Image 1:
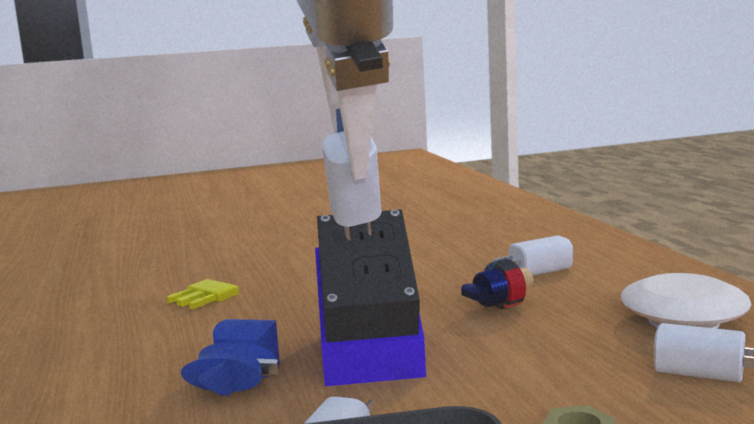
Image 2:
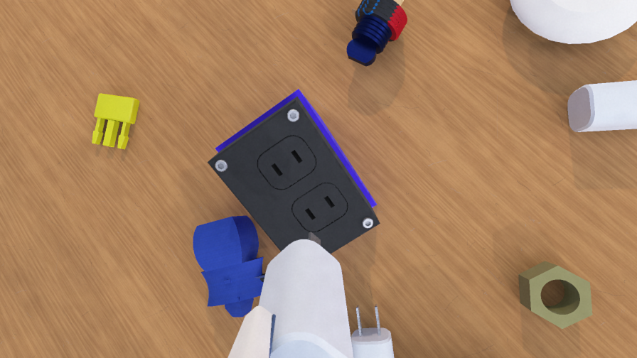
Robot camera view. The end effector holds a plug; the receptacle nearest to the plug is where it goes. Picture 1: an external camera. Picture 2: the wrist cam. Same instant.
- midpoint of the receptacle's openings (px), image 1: (376, 268)
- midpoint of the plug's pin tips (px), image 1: (358, 234)
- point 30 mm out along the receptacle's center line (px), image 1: (375, 231)
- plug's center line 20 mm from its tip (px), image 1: (355, 209)
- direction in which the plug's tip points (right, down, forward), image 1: [0.06, 0.74, 0.67]
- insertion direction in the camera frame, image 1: [0.01, 0.76, 0.65]
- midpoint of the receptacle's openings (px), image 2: (319, 208)
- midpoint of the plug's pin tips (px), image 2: (304, 244)
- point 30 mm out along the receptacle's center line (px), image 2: (322, 233)
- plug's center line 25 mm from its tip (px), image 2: (303, 279)
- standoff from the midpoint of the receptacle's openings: 29 mm
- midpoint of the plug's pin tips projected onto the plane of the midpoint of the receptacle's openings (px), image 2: (304, 218)
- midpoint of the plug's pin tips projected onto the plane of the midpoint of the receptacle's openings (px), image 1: (359, 270)
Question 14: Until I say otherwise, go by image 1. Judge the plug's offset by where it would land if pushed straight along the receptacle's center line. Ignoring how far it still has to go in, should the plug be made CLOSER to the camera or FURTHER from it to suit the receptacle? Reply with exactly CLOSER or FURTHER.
FURTHER
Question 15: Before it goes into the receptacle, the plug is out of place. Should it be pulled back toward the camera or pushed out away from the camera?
Pushed out
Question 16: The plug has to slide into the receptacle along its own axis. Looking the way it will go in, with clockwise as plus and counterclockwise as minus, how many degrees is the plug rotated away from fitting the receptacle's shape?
-11°
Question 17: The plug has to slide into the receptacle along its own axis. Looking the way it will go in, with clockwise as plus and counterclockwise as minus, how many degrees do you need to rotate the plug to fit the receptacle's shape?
+11°
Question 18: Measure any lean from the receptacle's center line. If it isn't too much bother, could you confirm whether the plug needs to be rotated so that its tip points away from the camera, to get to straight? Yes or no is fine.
No
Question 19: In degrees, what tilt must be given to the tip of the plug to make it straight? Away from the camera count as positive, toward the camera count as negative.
-2°
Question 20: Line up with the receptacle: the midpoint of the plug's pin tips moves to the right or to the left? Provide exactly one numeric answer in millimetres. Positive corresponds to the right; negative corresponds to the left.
10
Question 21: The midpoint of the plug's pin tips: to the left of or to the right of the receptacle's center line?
left
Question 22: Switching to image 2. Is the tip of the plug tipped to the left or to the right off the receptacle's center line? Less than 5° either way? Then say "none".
none
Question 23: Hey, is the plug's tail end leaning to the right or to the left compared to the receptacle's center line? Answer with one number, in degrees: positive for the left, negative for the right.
2
